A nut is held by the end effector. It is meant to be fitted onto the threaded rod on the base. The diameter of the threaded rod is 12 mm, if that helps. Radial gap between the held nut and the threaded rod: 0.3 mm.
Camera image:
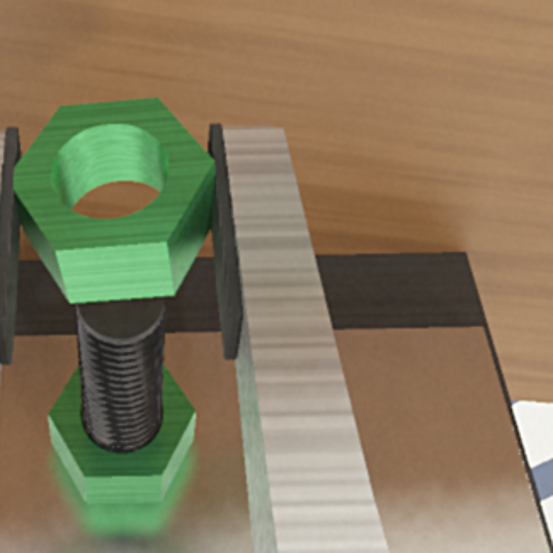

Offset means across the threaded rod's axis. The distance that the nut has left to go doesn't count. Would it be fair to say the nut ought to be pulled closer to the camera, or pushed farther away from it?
pushed
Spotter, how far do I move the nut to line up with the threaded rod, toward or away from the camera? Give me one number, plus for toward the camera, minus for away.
-2.3 mm
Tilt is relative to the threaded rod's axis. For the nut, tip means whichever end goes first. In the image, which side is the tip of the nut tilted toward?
Right
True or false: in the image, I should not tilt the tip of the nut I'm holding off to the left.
False
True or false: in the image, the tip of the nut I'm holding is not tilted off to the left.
True
